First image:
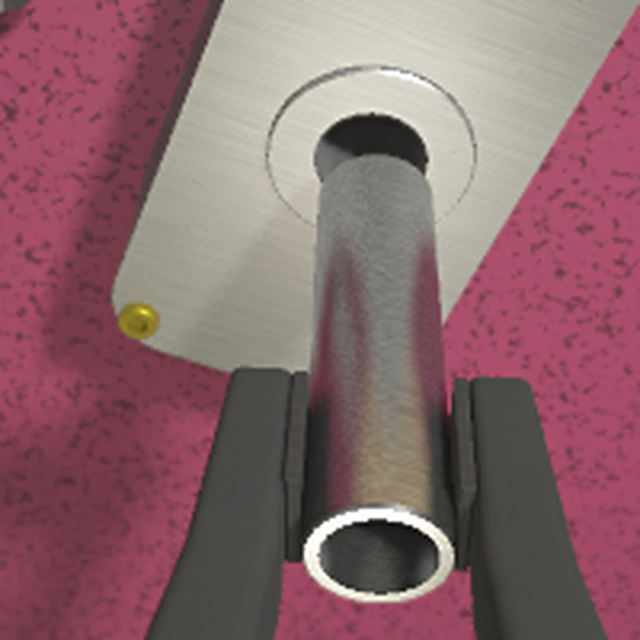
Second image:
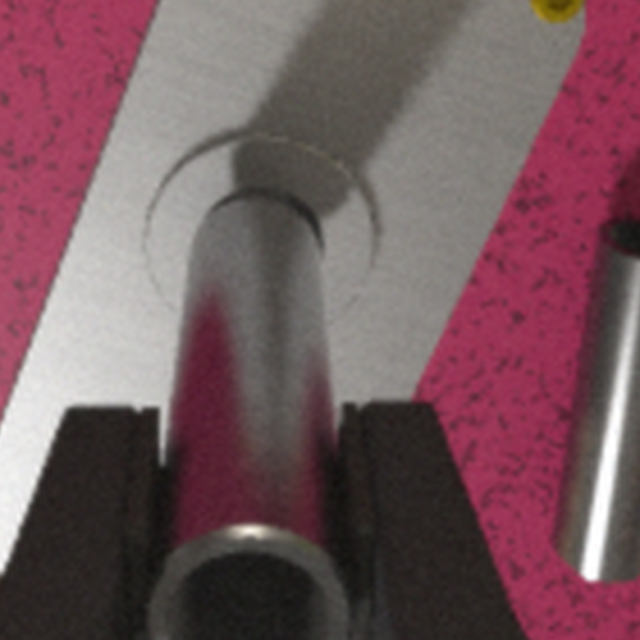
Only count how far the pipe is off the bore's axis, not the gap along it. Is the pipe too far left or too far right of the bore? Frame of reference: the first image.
right
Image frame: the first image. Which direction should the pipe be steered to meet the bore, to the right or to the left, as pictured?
It should be steered to the left.
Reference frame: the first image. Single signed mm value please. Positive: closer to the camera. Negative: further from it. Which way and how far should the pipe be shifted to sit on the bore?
1.8
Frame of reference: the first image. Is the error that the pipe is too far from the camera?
Yes
